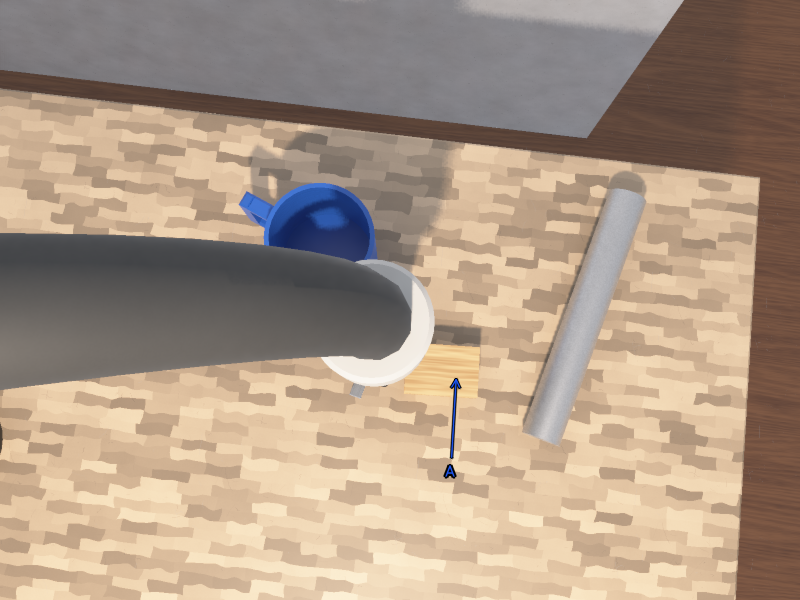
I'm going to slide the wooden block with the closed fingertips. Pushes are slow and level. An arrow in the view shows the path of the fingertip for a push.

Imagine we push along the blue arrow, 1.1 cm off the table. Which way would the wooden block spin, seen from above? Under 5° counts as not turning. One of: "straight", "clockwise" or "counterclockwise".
counterclockwise
